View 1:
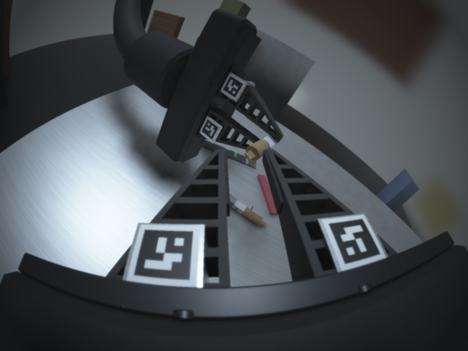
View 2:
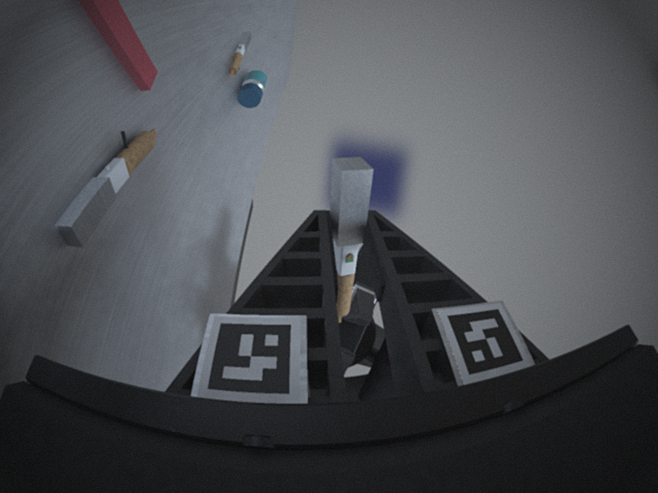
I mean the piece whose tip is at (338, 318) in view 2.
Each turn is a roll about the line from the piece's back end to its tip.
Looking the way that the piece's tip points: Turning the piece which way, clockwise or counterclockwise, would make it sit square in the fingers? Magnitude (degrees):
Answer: Clockwise, 12.1°
